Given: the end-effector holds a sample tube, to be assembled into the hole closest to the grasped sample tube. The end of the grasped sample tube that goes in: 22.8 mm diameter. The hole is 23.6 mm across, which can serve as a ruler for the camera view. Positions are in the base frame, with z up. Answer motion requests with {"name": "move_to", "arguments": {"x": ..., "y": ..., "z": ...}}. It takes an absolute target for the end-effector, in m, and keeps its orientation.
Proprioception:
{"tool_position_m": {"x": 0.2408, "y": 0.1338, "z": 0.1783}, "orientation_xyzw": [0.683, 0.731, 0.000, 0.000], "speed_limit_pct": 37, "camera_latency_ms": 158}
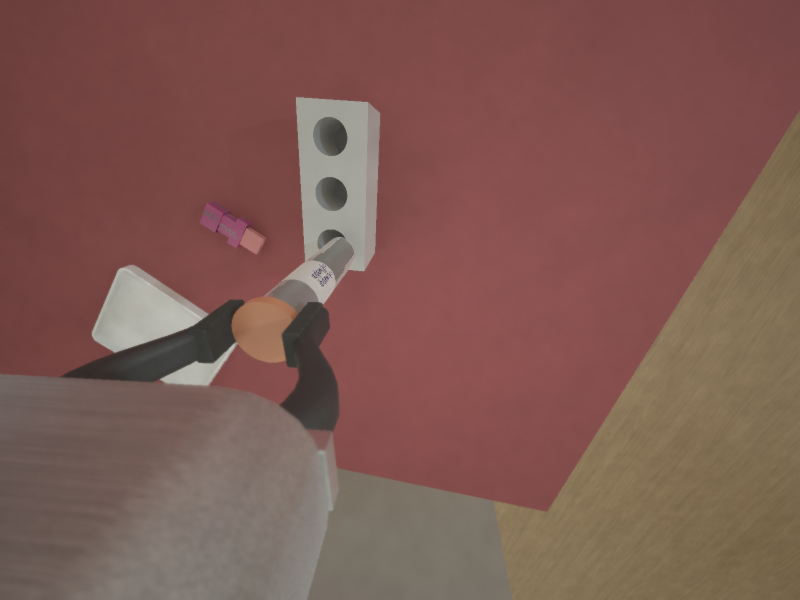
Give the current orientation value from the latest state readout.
[0.683, 0.731, 0.000, 0.000]
